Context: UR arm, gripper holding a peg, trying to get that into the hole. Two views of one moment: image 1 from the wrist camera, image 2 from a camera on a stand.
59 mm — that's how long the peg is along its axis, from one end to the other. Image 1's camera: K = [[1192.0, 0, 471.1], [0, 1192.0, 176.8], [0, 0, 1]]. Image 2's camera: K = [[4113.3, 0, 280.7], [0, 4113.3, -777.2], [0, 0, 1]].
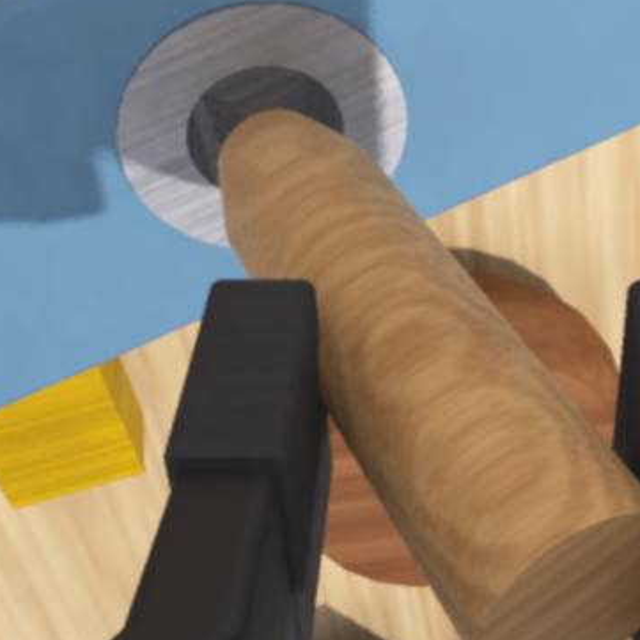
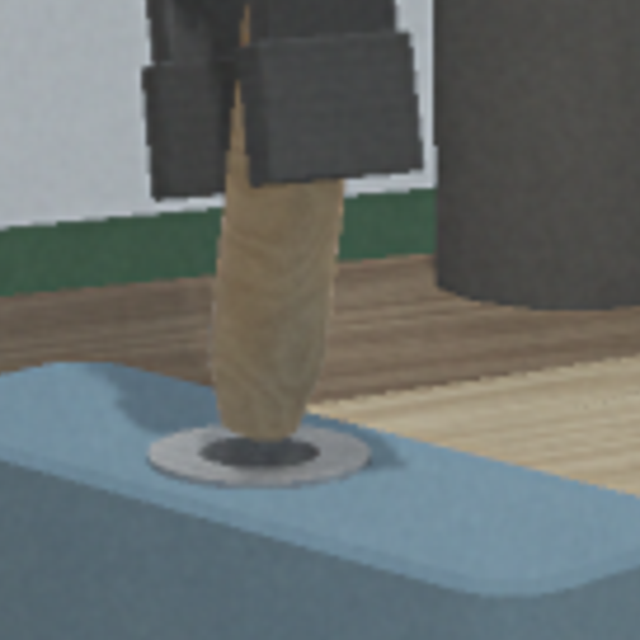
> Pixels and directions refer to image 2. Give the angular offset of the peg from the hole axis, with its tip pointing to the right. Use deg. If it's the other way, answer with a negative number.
-6
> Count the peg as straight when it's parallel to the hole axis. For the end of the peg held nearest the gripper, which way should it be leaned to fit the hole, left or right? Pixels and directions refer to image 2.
left
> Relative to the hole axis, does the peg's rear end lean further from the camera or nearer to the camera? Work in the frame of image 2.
Nearer
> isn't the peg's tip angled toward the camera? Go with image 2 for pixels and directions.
no
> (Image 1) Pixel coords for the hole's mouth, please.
(266, 134)
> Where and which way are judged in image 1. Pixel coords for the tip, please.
(270, 156)
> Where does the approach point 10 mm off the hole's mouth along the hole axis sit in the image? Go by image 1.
(275, 188)
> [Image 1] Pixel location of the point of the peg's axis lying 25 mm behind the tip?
(370, 300)
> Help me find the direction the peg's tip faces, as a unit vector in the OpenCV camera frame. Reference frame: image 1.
[-0.47, -0.51, 0.73]
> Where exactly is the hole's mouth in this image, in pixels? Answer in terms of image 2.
(259, 452)
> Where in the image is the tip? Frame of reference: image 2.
(259, 420)
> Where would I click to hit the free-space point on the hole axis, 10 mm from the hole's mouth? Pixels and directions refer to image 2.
(259, 376)
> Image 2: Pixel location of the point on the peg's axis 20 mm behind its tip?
(274, 281)
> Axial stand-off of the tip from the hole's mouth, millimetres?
4 mm
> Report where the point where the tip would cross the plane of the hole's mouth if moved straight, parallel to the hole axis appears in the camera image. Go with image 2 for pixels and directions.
(259, 452)
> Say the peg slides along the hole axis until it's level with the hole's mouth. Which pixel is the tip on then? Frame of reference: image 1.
(266, 134)
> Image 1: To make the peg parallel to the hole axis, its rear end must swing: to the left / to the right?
Left
